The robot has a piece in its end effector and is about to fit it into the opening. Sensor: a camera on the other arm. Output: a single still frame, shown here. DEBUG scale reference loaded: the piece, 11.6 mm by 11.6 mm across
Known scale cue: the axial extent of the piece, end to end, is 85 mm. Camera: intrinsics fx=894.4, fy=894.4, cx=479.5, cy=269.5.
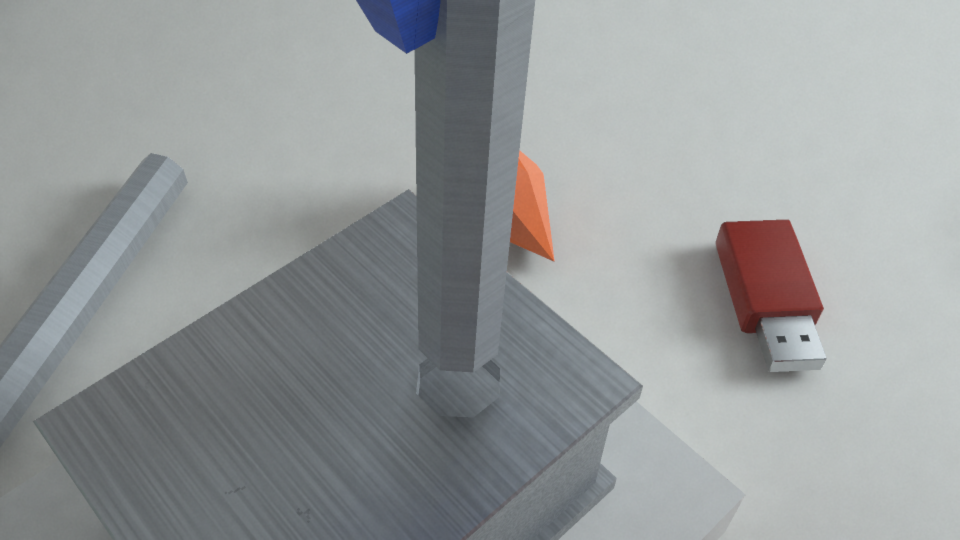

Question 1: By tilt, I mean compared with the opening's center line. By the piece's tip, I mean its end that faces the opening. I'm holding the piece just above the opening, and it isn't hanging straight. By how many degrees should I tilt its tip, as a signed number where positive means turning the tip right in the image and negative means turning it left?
2°
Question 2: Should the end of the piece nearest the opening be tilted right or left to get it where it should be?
right
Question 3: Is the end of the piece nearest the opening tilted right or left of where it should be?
left
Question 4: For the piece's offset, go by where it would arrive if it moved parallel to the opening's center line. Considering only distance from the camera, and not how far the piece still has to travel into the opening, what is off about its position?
It is too far from the camera
